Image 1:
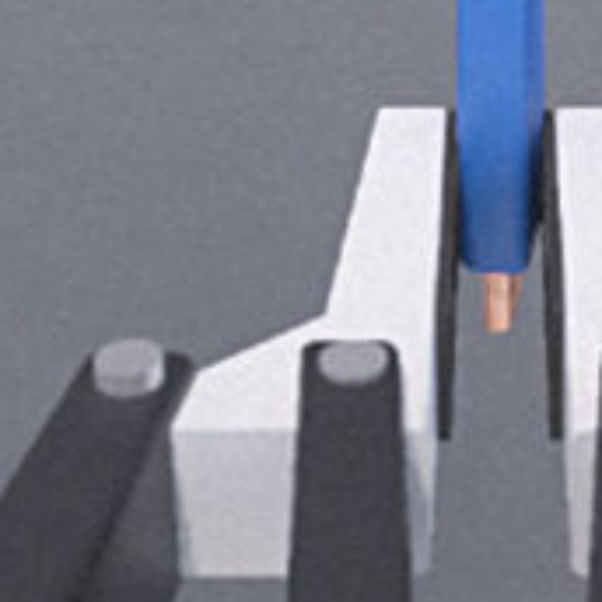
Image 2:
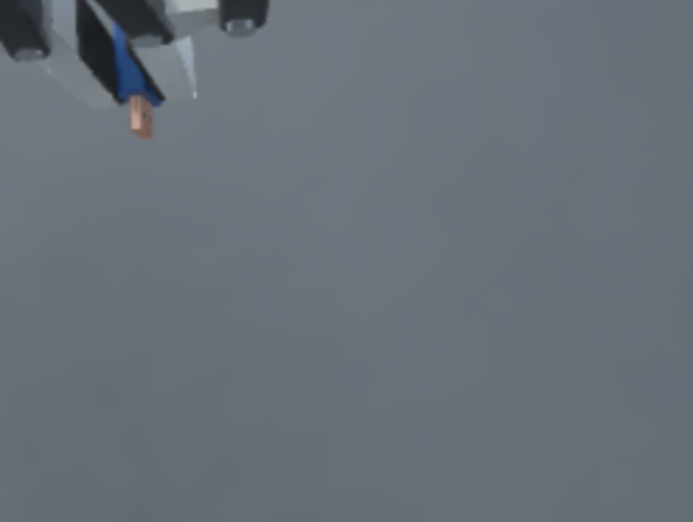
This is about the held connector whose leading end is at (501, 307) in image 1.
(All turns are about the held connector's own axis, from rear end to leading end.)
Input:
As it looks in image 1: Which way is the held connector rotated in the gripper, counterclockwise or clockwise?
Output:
Clockwise
